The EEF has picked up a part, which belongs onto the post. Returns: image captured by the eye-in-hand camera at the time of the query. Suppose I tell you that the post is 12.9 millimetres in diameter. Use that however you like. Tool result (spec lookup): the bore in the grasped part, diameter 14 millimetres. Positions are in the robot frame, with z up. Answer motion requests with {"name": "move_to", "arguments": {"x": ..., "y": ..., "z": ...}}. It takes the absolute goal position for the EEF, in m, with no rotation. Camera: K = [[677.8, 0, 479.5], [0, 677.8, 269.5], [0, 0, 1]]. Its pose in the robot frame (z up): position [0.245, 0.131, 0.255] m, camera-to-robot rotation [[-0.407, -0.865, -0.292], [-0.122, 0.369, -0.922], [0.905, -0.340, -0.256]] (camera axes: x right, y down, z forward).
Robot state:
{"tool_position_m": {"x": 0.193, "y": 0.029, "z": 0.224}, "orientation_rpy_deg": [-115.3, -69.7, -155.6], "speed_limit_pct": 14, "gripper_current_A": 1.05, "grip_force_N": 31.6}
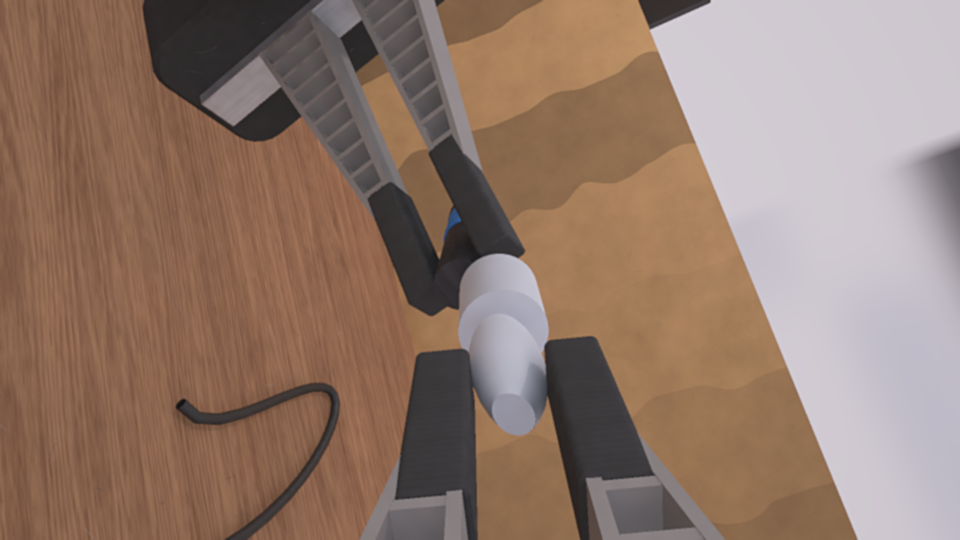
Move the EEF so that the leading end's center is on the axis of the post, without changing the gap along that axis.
{"name": "move_to", "arguments": {"x": 0.197, "y": 0.030, "z": 0.216}}
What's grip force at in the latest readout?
31.6 N
